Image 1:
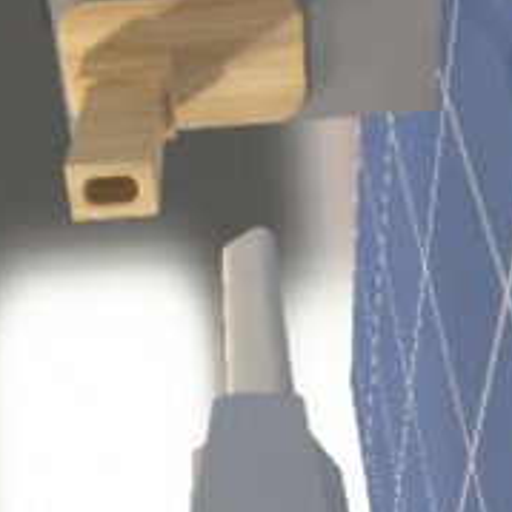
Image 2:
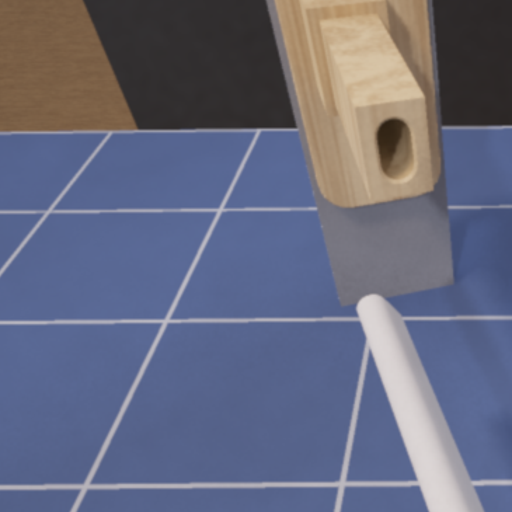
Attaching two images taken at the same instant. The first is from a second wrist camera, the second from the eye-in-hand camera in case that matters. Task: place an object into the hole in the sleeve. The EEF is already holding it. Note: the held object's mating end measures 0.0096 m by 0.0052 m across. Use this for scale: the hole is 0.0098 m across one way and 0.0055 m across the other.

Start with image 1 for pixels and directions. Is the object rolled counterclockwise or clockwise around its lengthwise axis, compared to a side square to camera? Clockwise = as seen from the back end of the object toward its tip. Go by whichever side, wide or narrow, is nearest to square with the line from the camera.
Counterclockwise

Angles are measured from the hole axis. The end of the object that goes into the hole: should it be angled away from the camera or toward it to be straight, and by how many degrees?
Toward the camera, 2°

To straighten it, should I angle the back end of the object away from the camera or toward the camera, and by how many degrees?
Away from the camera, 2 degrees

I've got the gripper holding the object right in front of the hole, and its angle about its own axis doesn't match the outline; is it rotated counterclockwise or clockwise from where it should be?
It's rotated 30° counterclockwise from where it should be.

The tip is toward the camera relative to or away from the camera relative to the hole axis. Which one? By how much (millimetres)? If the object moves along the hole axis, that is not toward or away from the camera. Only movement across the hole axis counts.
5 mm away

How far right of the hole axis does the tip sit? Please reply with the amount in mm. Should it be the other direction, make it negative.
24

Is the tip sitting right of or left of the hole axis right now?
Right
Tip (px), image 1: x=248, y=247
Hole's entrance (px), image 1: x=111, y=190
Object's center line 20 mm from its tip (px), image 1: x=253, y=307
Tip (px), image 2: x=380, y=314
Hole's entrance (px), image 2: x=396, y=151
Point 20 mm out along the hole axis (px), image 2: x=425, y=216
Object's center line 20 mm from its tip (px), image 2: x=410, y=391
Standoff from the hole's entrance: 10 mm
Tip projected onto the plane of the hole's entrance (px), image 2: x=370, y=282
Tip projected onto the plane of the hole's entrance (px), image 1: x=246, y=221

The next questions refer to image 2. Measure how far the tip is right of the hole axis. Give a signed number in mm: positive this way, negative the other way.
-12

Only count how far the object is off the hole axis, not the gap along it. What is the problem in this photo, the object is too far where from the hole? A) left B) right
A
